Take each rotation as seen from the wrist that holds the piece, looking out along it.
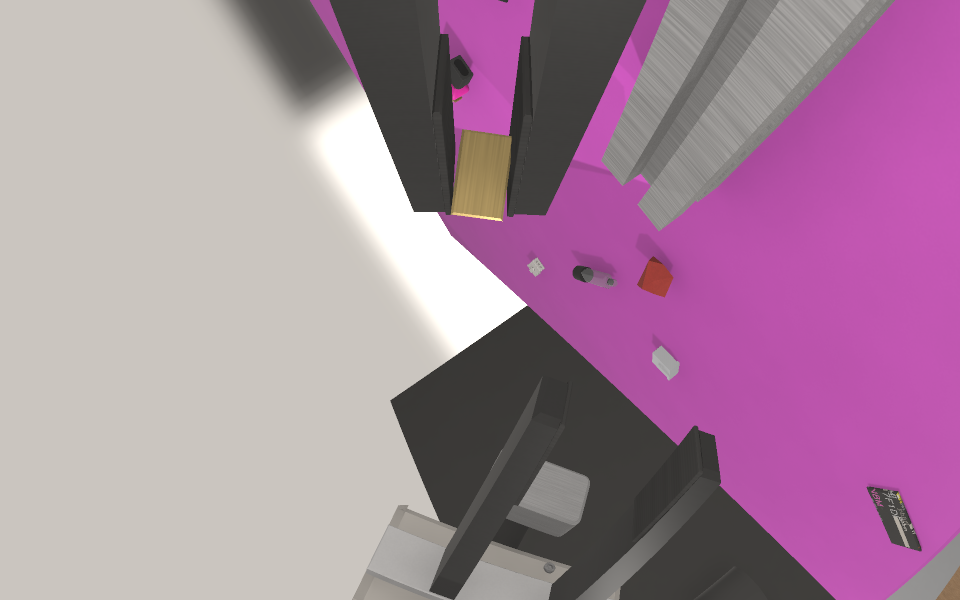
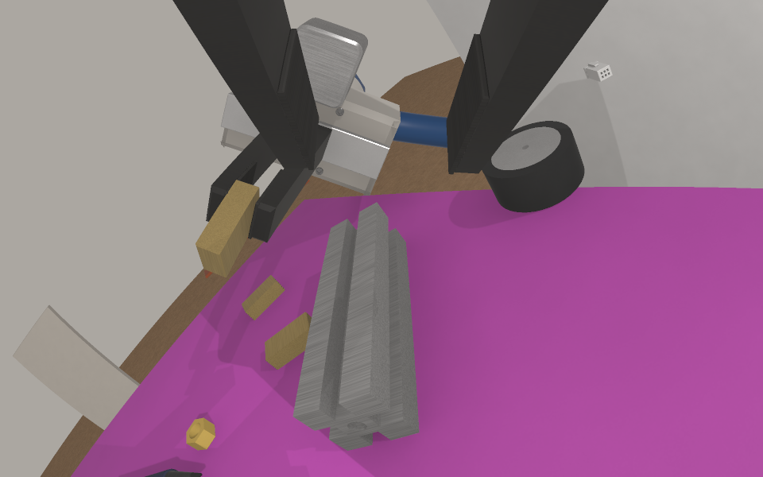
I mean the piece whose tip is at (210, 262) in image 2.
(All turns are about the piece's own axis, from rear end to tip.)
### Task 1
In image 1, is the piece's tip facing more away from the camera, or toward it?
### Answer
away
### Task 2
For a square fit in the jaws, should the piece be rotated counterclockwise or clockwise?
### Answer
counterclockwise
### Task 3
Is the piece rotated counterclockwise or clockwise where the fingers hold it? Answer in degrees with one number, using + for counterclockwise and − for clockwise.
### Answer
-6
